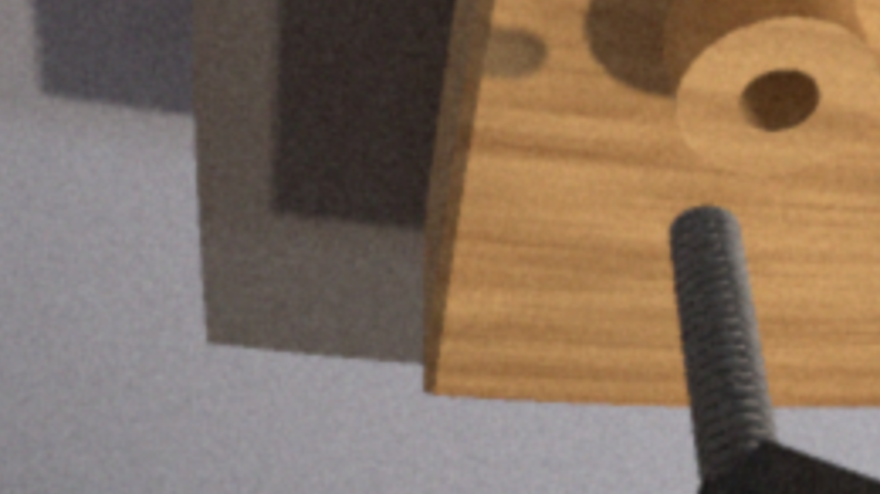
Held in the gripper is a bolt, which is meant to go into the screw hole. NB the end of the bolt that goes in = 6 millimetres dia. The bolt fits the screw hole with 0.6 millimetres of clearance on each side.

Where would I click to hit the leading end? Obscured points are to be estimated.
(703, 228)
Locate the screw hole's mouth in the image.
(779, 100)
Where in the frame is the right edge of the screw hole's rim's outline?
(819, 91)
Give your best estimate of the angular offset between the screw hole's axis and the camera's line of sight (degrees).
43
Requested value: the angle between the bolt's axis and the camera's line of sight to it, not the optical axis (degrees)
47
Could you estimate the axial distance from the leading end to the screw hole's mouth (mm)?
10
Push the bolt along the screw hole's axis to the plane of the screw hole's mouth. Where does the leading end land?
(687, 146)
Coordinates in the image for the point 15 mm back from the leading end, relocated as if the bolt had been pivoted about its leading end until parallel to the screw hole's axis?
(734, 376)
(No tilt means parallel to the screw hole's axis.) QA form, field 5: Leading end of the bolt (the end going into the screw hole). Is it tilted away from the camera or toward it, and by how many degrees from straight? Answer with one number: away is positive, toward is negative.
2°
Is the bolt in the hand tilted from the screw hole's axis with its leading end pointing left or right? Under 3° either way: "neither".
neither
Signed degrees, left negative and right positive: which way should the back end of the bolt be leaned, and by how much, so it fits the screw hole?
+2°
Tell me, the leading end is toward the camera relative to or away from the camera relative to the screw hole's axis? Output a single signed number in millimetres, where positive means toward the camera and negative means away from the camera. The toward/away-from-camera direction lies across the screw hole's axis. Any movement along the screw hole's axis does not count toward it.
-3
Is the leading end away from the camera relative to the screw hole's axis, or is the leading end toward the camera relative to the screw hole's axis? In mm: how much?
3 mm away
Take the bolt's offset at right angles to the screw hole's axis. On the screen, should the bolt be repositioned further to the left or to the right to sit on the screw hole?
It should be repositioned further to the right.
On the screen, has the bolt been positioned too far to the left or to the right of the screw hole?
It has been positioned too far to the left.
